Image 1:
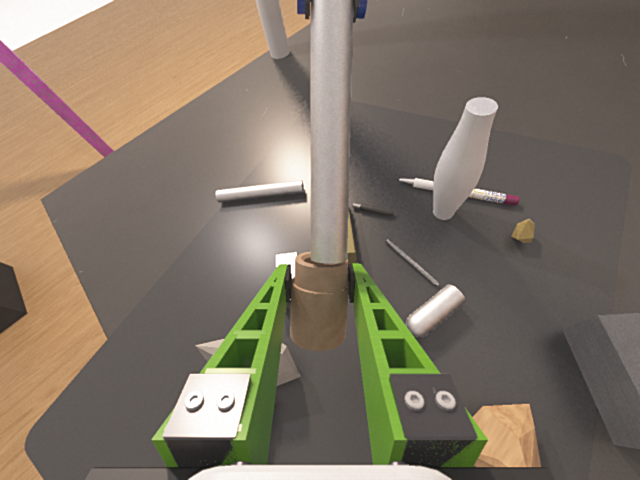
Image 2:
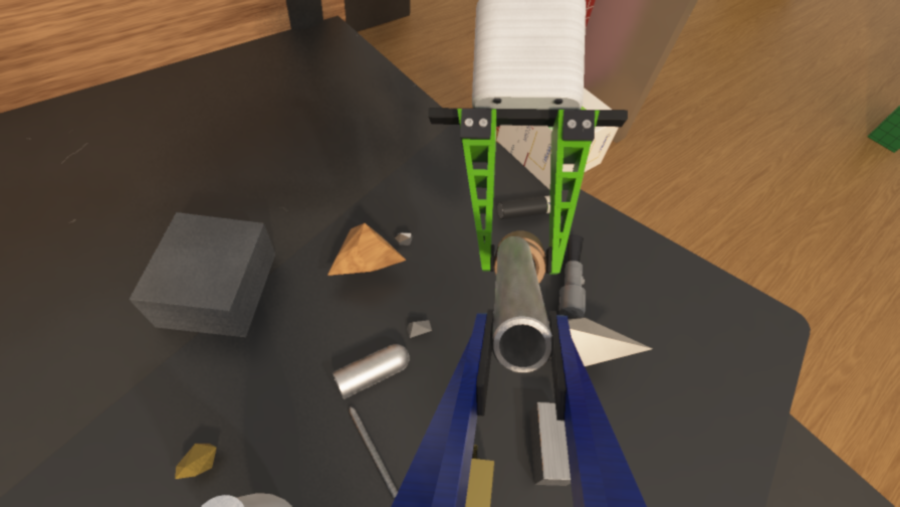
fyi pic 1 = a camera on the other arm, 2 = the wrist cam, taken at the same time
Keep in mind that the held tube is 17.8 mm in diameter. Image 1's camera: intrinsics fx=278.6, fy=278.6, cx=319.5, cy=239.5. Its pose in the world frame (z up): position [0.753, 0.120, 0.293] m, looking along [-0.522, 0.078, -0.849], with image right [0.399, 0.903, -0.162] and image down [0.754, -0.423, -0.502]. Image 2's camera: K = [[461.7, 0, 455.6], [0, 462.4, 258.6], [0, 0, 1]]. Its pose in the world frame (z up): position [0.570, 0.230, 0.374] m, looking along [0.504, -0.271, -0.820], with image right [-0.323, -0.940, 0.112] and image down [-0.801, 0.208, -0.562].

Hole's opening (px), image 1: (321, 258)
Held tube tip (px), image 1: (328, 258)
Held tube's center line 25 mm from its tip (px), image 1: (329, 207)
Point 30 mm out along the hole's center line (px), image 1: (324, 200)
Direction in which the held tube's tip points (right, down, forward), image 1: [-0.01, 0.98, 0.18]
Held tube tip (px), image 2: (514, 252)
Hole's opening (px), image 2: (519, 268)
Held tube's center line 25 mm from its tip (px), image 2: (515, 263)
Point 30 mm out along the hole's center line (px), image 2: (519, 280)
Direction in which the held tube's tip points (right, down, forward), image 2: [0.10, -0.23, 0.97]
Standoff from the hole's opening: 3.0 mm
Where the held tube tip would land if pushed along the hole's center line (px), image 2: (514, 251)
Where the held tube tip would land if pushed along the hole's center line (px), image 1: (328, 264)
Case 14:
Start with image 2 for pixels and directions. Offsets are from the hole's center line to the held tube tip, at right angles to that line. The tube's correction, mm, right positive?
3.2 mm
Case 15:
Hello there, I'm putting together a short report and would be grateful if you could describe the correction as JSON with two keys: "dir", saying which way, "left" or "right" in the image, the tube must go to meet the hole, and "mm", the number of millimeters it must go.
{"dir": "right", "mm": 3.2}
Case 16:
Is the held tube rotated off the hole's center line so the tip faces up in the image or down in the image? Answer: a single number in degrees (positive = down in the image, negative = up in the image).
-3
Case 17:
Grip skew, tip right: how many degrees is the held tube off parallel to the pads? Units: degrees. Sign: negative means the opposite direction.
-2
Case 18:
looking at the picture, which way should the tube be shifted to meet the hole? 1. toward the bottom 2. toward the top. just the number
1
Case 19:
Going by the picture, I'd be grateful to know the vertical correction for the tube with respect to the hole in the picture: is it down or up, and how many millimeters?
Down, 9.4 mm
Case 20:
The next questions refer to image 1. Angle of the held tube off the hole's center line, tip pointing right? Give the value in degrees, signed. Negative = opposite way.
2
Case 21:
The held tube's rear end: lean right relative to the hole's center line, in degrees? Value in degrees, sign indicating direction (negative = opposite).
-2
